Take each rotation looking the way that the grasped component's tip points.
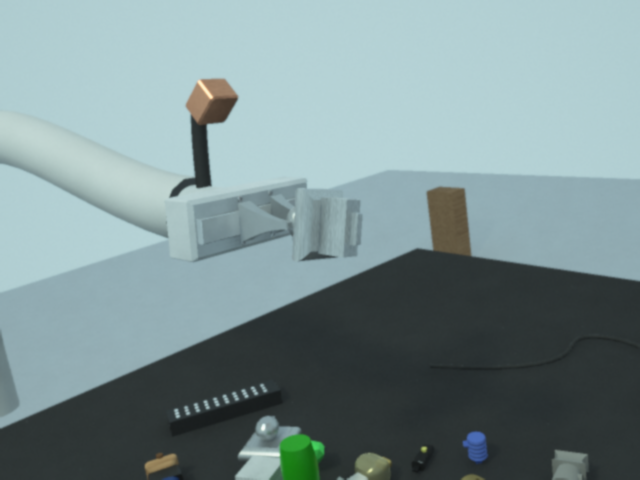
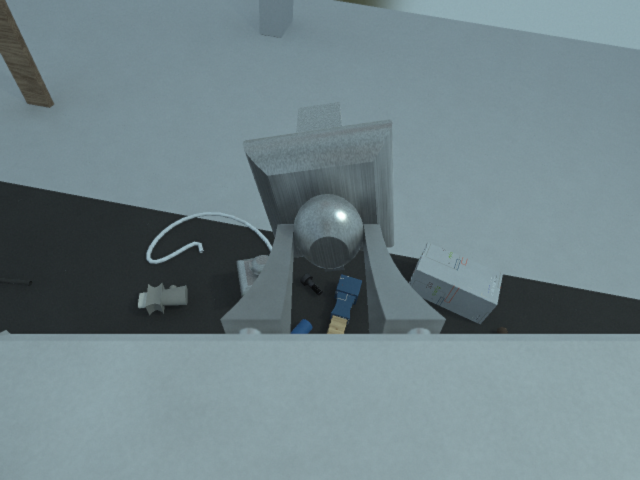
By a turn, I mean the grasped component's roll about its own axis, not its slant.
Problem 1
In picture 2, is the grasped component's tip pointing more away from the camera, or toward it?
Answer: Away

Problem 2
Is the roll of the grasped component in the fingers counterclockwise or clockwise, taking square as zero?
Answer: Counterclockwise
